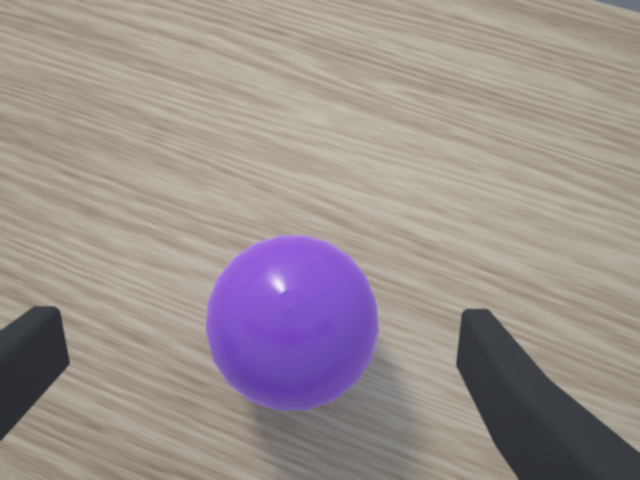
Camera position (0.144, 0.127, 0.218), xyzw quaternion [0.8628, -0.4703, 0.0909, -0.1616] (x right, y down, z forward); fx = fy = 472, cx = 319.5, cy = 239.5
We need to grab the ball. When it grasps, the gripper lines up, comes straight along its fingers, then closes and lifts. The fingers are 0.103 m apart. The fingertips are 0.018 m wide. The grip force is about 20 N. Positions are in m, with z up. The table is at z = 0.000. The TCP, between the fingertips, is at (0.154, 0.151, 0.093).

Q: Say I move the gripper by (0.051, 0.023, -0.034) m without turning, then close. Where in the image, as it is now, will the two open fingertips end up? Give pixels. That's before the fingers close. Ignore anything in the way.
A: (162, 204) and (440, 206)

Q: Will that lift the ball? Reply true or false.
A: false

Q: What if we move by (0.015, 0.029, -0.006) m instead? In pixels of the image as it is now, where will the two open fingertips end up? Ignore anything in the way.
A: (39, 246) and (388, 248)

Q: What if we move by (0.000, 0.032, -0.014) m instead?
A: (12, 288) and (351, 290)

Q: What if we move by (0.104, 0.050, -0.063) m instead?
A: (209, 118) and (425, 119)

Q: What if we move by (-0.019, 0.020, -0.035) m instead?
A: (33, 372) and (347, 374)

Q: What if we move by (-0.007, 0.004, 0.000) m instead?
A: (34, 353) and (432, 356)

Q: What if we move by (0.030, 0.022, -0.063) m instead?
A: (152, 274) and (400, 275)

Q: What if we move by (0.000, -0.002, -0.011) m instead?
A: (89, 347) and (452, 349)

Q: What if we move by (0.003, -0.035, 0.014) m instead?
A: (160, 398) and (623, 401)
